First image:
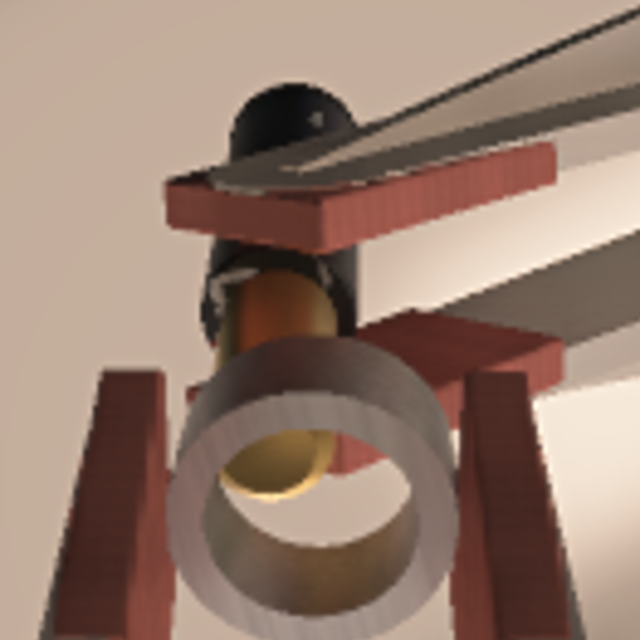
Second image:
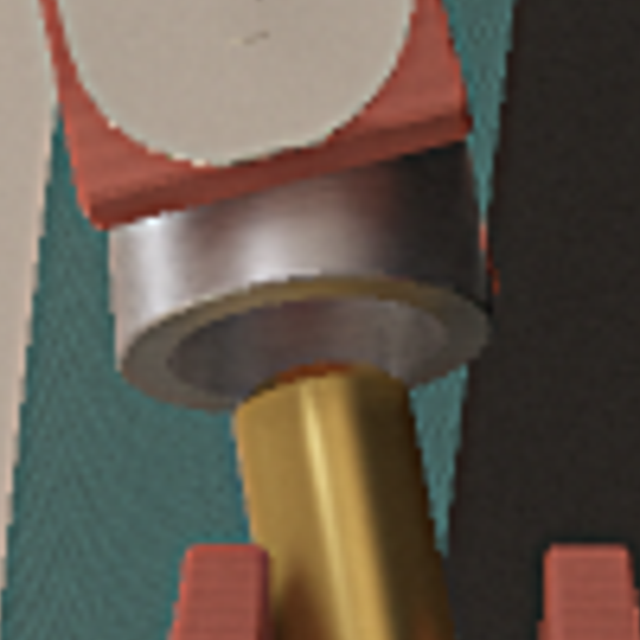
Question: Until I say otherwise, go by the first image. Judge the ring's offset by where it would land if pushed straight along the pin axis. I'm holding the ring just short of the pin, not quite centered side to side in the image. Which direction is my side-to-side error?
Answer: Rightward.
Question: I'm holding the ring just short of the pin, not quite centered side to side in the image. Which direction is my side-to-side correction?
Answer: Leftward.
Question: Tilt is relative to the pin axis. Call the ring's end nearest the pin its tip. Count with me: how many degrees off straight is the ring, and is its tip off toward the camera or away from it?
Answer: 3.3 degrees, away from the camera.
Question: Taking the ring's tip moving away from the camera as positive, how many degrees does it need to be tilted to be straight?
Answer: -3.3°
